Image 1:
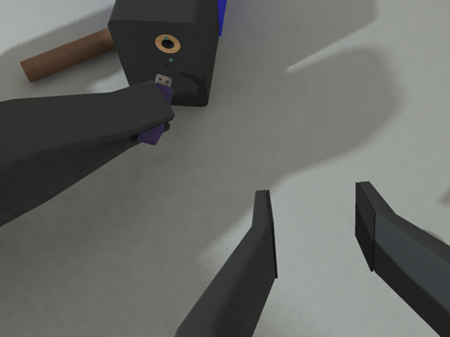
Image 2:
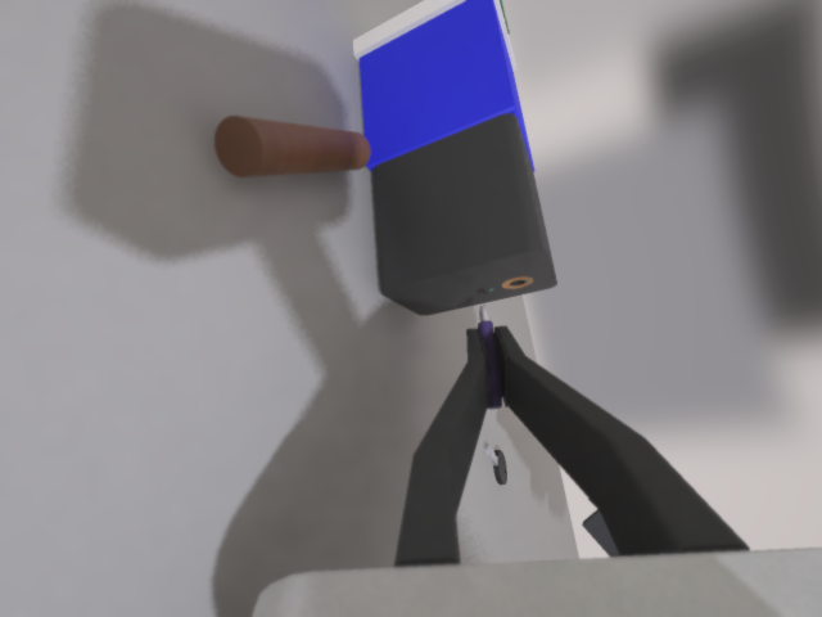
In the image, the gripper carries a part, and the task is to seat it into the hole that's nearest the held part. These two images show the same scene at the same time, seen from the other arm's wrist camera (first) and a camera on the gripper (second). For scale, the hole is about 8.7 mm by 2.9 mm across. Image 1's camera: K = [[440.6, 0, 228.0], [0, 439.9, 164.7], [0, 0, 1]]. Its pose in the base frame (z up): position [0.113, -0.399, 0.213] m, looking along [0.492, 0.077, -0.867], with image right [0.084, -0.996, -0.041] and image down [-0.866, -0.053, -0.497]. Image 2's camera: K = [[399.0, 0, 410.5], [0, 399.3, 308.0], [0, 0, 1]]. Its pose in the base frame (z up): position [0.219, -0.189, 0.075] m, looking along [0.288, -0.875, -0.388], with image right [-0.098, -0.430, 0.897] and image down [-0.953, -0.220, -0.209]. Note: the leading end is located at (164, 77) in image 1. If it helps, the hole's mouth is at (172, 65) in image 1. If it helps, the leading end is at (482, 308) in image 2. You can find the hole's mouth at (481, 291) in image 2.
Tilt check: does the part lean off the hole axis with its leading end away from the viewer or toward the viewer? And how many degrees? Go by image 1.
toward, 1 degree

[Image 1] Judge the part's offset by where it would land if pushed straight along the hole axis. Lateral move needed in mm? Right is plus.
2.6 mm

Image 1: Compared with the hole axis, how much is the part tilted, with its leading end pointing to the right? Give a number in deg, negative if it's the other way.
2

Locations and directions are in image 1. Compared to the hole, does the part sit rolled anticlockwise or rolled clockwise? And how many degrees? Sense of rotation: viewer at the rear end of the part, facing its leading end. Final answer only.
clockwise, 21 degrees

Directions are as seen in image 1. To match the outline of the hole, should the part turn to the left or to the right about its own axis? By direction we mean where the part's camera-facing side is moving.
left

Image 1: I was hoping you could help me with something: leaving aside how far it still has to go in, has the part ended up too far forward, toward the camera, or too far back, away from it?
back

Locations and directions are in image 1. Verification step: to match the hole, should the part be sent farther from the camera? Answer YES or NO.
NO
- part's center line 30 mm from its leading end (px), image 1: (151, 124)
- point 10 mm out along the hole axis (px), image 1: (169, 79)
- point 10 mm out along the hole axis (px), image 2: (484, 313)
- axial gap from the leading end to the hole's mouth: 8.4 mm
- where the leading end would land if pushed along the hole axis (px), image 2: (479, 289)
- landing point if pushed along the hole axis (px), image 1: (167, 64)
